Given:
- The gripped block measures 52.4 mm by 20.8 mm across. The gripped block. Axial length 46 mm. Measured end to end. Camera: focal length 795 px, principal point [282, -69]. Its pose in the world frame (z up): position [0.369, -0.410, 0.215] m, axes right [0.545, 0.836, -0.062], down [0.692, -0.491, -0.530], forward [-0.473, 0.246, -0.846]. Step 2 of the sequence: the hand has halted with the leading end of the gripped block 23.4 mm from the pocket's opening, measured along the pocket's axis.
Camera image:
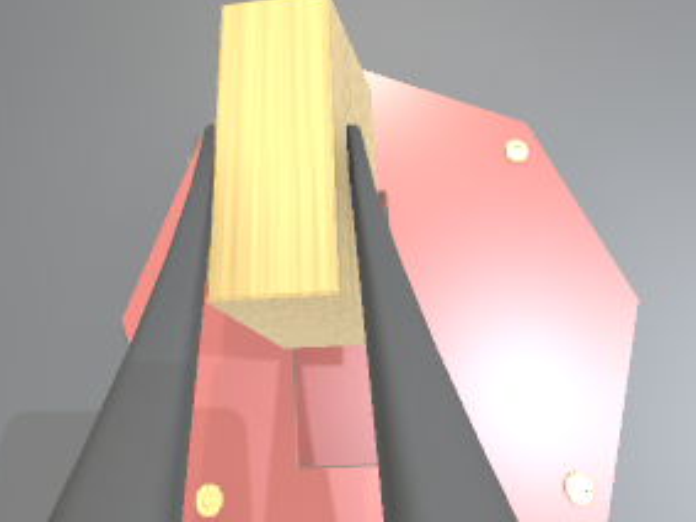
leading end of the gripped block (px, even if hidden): [331, 209]
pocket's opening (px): [344, 318]
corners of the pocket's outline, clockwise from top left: [287, 194], [386, 190], [412, 465], [295, 469]
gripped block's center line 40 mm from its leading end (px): [281, 143]
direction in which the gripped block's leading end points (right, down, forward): [0.27, 0.57, 0.78]
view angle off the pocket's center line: 6.1°
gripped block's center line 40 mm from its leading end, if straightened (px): [328, 155]

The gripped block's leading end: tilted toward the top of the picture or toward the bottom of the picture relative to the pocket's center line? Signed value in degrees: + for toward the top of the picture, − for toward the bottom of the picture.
-3.7

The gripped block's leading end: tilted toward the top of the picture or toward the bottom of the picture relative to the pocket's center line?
down

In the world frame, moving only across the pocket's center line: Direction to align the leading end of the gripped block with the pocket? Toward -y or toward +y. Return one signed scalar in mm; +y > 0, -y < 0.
-8.3

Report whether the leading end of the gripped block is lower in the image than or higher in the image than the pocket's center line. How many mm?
higher, 18.5 mm

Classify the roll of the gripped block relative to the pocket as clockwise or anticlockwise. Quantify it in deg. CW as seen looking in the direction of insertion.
clockwise, 1.0°

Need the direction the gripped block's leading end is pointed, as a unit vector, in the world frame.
[0.17, 0.14, -0.98]

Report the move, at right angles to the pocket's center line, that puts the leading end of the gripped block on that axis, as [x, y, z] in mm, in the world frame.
[16.7, -8.3, 0.0]

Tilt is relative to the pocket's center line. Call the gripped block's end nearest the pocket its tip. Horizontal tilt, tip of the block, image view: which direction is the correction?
Left

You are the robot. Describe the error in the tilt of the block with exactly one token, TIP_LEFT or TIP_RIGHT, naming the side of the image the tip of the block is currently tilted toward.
TIP_RIGHT

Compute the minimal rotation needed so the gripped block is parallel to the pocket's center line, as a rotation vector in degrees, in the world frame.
[-8, 10, 0]

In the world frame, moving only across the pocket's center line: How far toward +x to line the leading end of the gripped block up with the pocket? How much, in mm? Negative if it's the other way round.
16.7

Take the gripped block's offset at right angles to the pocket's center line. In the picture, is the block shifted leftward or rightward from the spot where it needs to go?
It's shifted leftward.

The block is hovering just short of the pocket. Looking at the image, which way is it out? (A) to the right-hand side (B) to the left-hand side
B
